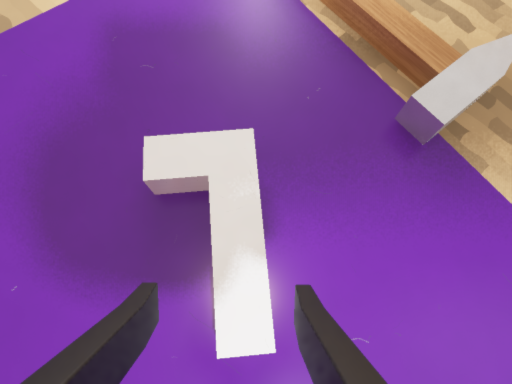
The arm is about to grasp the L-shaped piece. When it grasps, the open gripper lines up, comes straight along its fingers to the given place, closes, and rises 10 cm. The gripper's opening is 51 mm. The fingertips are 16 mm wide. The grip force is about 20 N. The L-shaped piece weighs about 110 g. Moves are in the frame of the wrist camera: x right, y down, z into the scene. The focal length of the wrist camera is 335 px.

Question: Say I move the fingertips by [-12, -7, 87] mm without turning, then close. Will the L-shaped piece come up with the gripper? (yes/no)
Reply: no

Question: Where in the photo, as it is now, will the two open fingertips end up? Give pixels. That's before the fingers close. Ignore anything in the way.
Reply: [179, 246] and [259, 247]

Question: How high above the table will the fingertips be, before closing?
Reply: -2 mm
